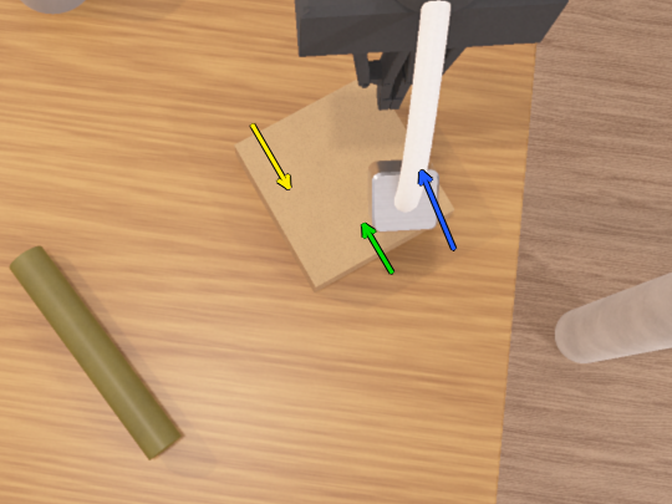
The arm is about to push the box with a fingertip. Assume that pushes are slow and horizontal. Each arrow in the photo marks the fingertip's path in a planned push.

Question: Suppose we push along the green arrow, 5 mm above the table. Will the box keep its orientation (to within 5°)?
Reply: Yes.
